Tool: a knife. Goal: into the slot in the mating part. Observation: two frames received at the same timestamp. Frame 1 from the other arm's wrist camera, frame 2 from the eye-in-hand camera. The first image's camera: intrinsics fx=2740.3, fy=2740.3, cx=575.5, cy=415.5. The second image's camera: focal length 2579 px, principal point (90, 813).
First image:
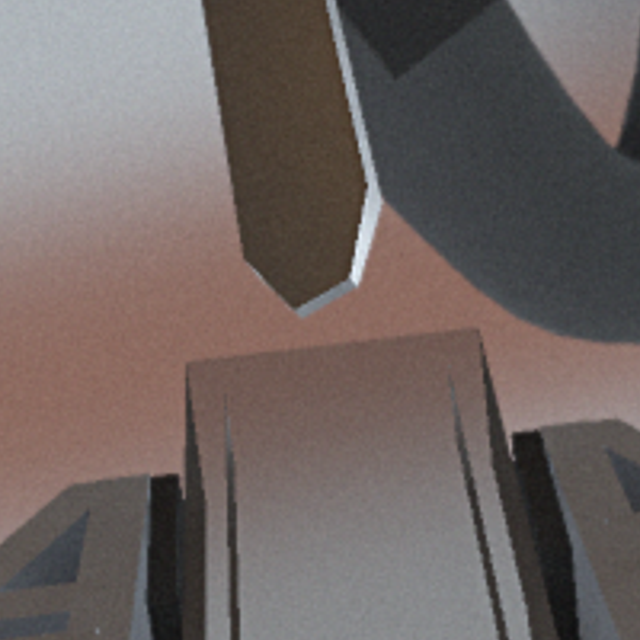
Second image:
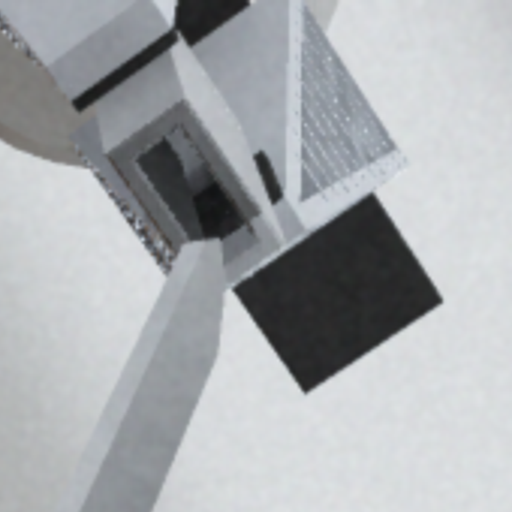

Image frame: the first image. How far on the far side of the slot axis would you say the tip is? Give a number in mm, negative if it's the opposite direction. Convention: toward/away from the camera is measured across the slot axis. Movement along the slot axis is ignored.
+0.3
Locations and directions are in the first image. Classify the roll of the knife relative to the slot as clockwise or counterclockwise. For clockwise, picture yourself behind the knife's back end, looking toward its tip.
Clockwise
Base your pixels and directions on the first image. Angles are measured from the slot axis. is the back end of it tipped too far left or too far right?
left
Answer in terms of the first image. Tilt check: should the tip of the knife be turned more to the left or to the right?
left
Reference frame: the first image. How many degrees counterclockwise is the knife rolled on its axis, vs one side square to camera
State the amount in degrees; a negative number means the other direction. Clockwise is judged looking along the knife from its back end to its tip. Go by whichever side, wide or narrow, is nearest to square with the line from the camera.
-24
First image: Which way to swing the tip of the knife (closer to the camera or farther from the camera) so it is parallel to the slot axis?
Closer
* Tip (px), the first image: (325, 298)
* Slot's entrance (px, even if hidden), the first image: (340, 411)
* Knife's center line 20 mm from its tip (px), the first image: (294, 137)
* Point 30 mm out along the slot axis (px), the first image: (321, 249)
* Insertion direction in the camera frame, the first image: [0.13, 0.40, -0.91]
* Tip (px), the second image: (217, 262)
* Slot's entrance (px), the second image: (197, 202)
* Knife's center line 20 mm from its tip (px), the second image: (174, 359)
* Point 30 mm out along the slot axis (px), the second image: (225, 296)
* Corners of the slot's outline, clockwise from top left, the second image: (134, 160), (179, 128), (258, 244), (214, 274)
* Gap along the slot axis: 20.7 mm
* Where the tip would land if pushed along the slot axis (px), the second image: (199, 200)
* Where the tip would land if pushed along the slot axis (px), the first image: (339, 415)
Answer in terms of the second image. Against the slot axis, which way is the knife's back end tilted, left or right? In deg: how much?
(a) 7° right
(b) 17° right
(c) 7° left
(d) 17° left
d
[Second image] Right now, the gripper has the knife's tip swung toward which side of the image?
Right
